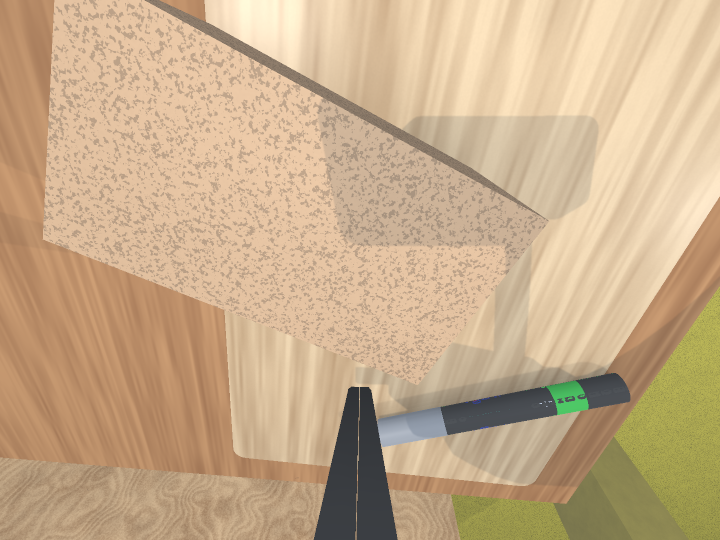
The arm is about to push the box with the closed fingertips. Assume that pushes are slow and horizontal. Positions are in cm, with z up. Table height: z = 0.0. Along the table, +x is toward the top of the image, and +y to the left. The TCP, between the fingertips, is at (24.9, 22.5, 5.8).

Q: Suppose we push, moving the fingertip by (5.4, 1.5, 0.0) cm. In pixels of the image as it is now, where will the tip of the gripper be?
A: (309, 259)

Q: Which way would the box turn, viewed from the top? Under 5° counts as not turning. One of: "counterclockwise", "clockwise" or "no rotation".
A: counterclockwise

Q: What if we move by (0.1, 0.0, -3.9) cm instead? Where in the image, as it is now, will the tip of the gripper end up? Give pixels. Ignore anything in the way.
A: (361, 325)

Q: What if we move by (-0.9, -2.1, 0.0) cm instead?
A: (415, 408)

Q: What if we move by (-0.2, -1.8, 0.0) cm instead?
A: (408, 395)
